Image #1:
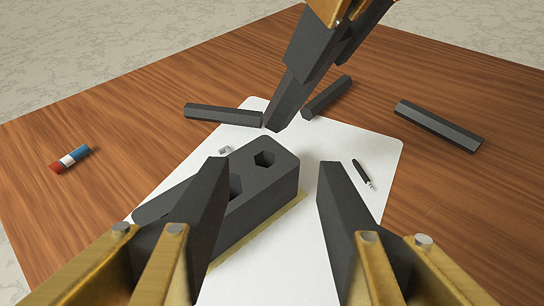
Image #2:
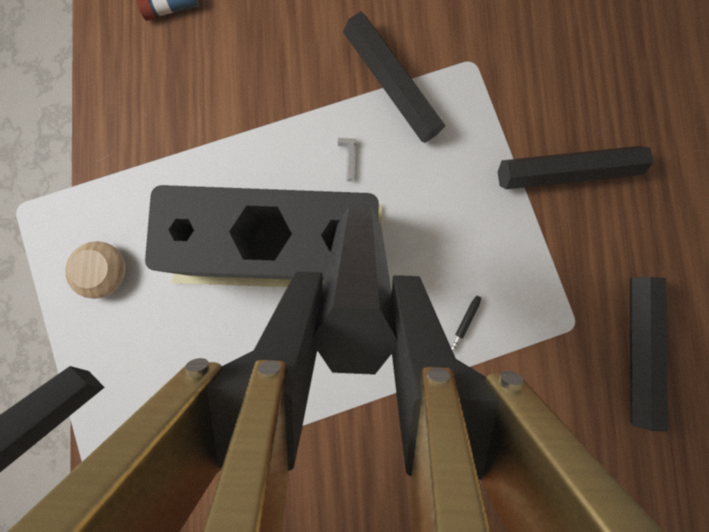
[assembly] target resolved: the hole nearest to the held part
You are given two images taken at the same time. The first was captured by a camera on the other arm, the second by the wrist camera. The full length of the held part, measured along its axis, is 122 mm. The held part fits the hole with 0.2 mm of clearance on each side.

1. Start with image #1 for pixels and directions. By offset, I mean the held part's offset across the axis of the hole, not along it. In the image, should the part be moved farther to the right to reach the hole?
No
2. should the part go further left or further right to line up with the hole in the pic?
further left
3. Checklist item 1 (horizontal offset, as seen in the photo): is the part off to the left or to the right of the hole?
Right
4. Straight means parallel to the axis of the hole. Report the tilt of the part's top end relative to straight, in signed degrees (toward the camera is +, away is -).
+22°
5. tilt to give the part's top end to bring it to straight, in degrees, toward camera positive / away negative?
-22°
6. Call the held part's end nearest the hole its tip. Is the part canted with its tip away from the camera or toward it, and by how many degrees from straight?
Tip away from the camera, 22°
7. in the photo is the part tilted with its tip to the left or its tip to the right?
left
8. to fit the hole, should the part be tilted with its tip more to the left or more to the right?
right
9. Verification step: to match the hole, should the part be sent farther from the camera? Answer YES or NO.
NO
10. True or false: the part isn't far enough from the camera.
False
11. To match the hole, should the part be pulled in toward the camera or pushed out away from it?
Pulled in
